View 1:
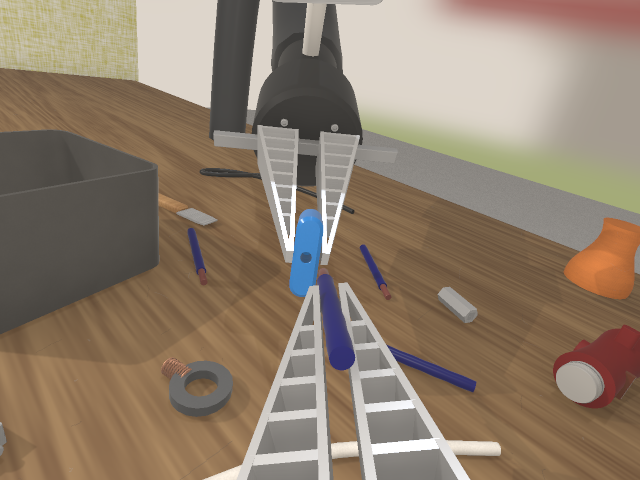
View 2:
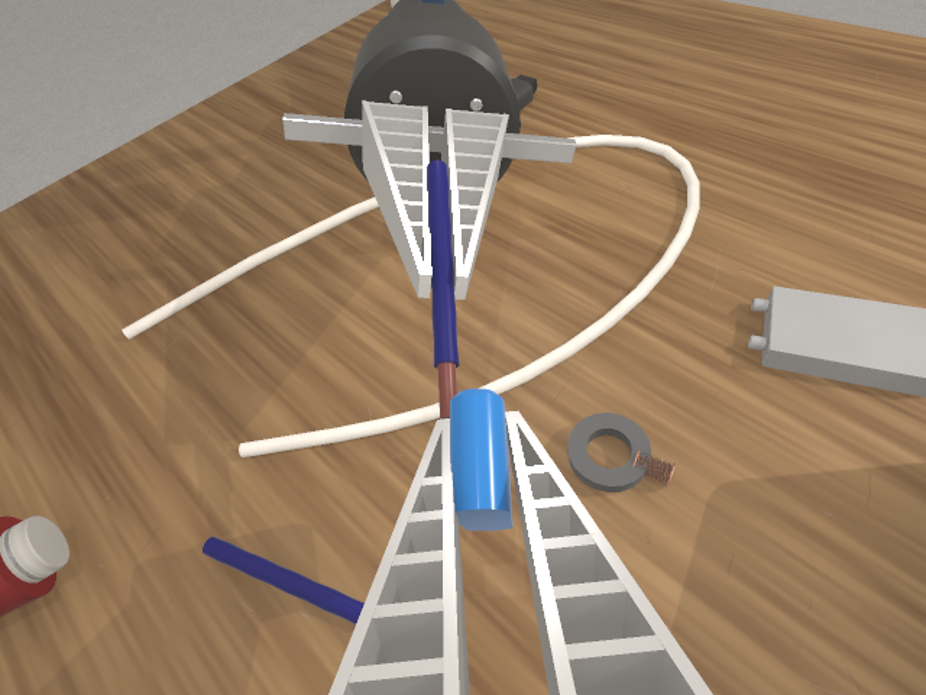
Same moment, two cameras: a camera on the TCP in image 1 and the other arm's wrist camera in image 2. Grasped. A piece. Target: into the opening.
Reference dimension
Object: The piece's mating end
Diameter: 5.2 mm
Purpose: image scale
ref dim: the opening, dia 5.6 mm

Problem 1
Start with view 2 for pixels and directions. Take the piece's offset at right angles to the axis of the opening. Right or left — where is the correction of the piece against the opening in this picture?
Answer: Right
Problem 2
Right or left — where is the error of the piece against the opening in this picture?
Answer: Left
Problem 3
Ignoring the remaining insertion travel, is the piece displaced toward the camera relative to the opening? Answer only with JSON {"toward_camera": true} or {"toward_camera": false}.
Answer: {"toward_camera": false}
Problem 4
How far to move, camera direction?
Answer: 7 mm toward the camera.
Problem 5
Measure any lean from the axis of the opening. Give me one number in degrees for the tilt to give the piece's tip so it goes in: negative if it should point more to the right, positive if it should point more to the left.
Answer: +2°
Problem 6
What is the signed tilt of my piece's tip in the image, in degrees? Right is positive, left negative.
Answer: 2°
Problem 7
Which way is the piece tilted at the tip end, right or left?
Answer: Right
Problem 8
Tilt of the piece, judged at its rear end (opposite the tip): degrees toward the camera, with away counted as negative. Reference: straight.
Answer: 3°
